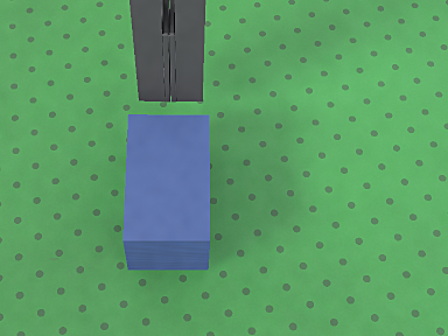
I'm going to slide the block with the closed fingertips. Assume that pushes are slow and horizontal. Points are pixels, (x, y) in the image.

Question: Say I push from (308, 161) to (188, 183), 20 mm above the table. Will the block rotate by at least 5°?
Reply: No
